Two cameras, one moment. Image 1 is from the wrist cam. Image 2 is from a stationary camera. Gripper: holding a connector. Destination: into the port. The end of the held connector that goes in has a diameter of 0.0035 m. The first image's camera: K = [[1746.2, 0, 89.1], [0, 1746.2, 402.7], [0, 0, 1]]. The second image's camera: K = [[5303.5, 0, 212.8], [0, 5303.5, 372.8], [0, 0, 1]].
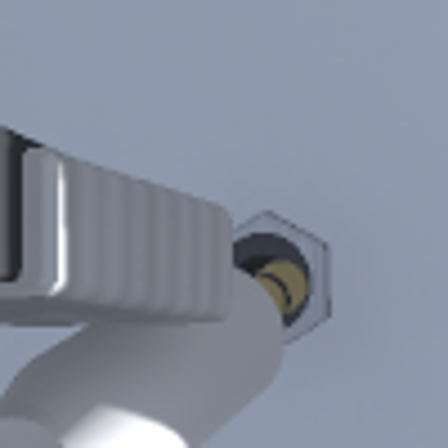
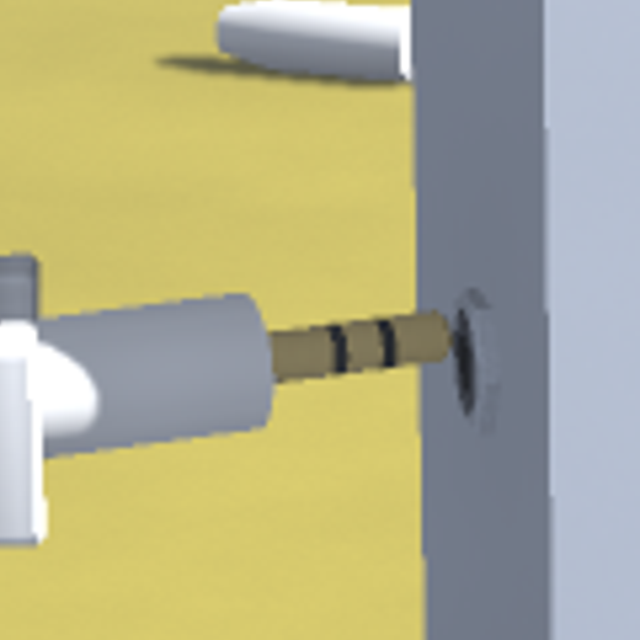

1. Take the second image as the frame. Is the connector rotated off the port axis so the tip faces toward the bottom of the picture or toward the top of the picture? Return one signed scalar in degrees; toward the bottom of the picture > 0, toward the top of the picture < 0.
-3
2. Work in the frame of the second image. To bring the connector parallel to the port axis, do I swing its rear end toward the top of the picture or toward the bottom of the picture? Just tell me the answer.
Up
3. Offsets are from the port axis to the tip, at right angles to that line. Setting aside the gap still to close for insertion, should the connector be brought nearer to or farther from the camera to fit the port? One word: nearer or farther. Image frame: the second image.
farther
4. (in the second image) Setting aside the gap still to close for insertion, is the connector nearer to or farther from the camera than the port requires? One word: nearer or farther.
nearer
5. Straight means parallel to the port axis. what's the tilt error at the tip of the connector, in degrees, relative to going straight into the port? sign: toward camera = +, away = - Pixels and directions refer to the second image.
-10°
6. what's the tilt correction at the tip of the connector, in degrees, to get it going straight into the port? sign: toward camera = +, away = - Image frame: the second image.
+10°
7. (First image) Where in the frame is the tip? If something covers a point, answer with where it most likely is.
(284, 284)
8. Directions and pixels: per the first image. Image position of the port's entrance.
(262, 283)
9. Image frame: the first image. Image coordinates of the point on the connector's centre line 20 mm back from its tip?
(179, 361)
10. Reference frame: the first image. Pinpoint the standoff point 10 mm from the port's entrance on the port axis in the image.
(211, 290)
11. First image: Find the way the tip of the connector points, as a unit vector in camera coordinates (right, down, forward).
[0.41, -0.29, 0.87]
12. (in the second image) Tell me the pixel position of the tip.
(445, 334)
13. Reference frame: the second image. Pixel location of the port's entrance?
(465, 362)
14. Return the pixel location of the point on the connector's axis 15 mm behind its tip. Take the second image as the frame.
(236, 362)
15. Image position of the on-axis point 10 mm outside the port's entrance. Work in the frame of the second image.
(319, 373)
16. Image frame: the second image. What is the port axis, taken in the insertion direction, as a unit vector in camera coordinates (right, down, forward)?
[0.99, -0.07, 0.13]
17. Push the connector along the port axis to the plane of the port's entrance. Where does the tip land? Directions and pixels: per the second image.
(464, 333)
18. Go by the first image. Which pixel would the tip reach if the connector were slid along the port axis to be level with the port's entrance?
(290, 283)
